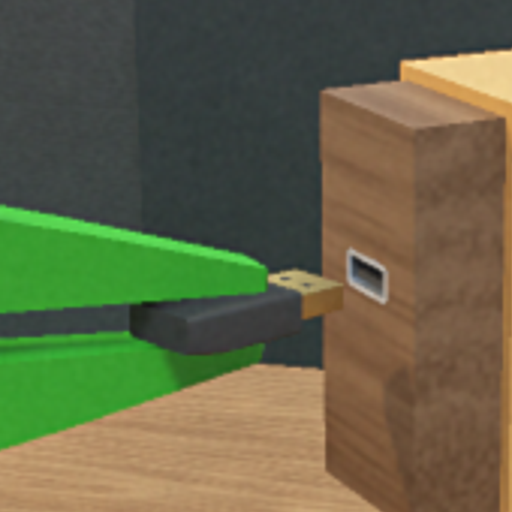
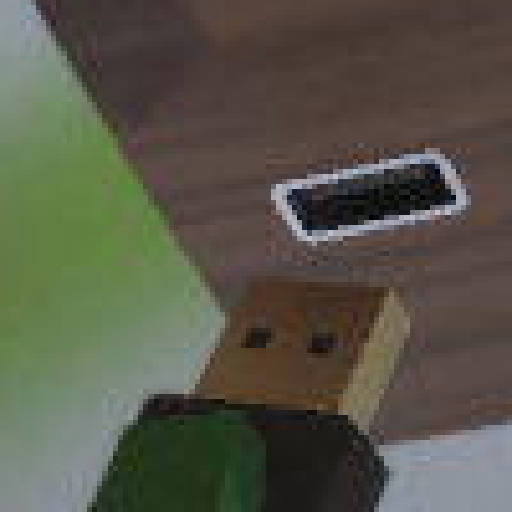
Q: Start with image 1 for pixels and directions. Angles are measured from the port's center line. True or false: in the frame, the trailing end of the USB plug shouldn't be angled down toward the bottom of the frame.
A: True
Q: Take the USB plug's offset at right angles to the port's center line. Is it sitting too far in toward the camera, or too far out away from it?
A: Too far in toward the camera
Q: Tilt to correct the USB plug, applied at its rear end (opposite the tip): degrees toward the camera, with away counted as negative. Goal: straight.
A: -18°
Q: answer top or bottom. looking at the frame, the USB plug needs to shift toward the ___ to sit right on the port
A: top
